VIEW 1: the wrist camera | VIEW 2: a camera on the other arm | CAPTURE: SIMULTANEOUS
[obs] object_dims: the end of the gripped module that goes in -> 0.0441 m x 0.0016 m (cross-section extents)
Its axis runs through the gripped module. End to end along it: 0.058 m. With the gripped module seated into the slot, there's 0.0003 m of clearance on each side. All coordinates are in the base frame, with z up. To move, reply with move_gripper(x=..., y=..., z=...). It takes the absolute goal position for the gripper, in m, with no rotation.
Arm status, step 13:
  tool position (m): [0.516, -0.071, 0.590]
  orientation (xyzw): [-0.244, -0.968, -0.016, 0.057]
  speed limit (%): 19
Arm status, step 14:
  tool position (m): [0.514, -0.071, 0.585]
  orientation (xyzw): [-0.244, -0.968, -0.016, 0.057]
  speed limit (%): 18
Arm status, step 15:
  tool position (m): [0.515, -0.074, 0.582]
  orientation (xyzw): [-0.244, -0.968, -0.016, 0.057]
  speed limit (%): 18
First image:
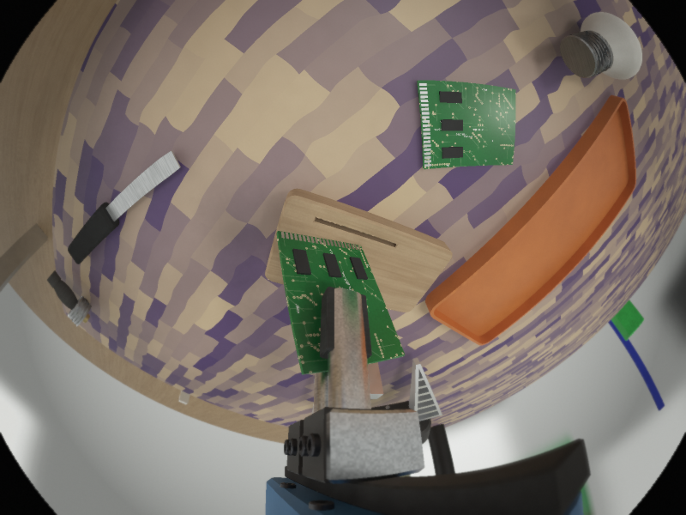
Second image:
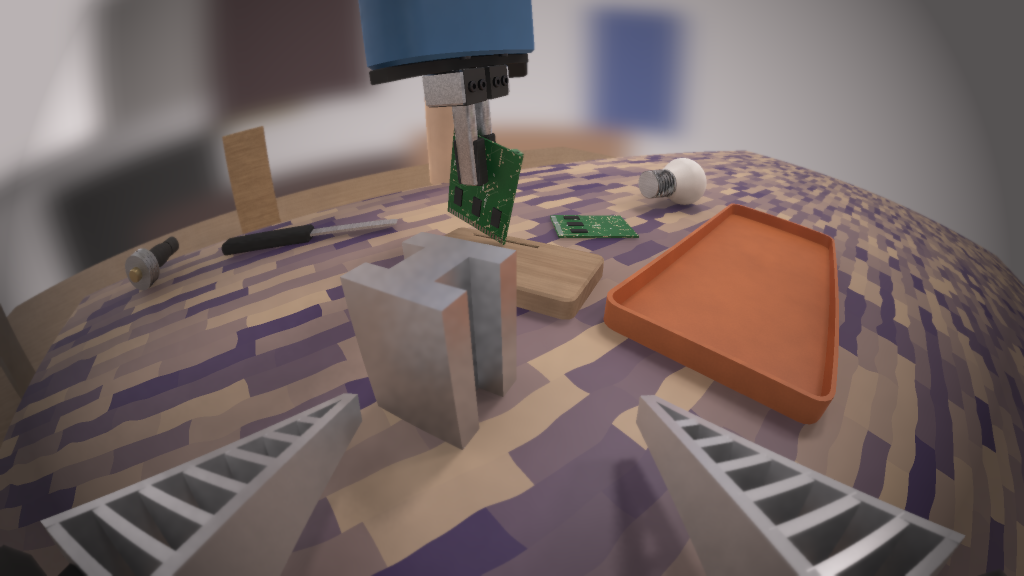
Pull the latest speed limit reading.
18%

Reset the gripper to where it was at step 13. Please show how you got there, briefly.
Now at [0.515, -0.074, 0.582]
Move by [0.001, 0.003, 0.008]
x: 0.515 + 0.001 = 0.516
y: -0.074 + 0.003 = -0.071
z: 0.582 + 0.008 = 0.590
So: move_gripper(x=0.516, y=-0.071, z=0.590)

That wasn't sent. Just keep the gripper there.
move_gripper(x=0.515, y=-0.074, z=0.582)

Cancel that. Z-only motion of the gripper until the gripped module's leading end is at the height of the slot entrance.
move_gripper(x=0.515, y=-0.074, z=0.575)
